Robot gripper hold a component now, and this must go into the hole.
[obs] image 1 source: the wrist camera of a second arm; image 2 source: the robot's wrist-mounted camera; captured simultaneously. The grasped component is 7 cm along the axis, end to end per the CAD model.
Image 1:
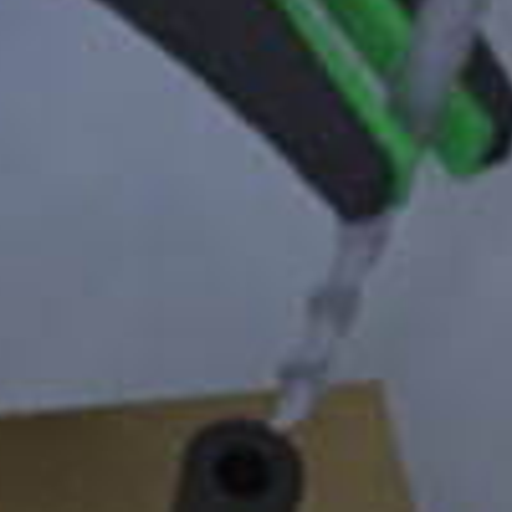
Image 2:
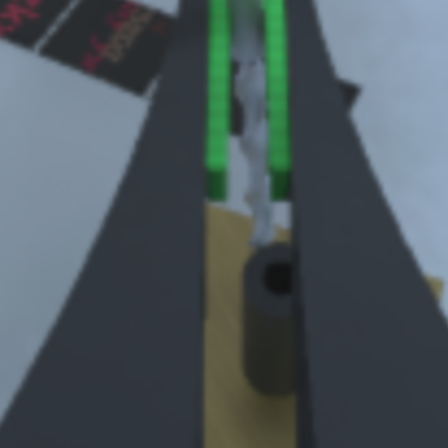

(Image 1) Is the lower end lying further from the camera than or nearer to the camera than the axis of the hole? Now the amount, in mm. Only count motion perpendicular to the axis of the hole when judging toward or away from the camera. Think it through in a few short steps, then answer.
Image 1: lower end at (286, 412), hole at (243, 472)
Image 2: lower end at (262, 238), hole at (280, 278)
Let g be the gap along the axis, d the offset away from image 1's camera, and s the offset to the right in image 1
s ≈ 2.4 mm
In image 1 it looks 6.2 mm out along the axis: 0.51 g + 0.86 d - 0.01 s = 6.2
In image 2 it looks 5.0 mm out along the axis: 0.5 g - 0.66 d + 0.56 s = 5.0
Solving: g = 9.5 mm, d = 1.6 mm
So: 1.6 mm further
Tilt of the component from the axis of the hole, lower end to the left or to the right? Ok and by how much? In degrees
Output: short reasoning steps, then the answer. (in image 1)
Lower end at (286, 412)
50 mm back along its center line: (428, 70)
If it were straight, that would be at (383, 66)
The difference has a component of 44.0 px to the right
At about 13.49 px/mm, that's 44.0 / 13.49 = 3.3 mm
Its rear end leans asin(3.3 / 50) = 4° that way, so its lower end points to the left
So: 4 degrees left
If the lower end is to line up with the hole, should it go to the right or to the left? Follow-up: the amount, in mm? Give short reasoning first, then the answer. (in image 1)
Lower end at (286, 412), hole at (243, 472)
Gap along the axis ≈ 9.4 mm
Pushed straight in, it lands at (272, 464)
Its miss has a component of 26.3 px to the right
Scale that way ≈ 10.89 px/mm
Offset = 26.3 / 10.89 = 2.4 mm
So: 2.4 mm left
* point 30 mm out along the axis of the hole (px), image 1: (290, 292)
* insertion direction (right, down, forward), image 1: [-0.06, 0.63, 0.78]
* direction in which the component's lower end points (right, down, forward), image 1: [-0.13, 0.62, 0.77]
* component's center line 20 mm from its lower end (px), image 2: (255, 148)
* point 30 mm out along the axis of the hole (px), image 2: (286, 153)
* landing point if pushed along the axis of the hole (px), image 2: (261, 274)
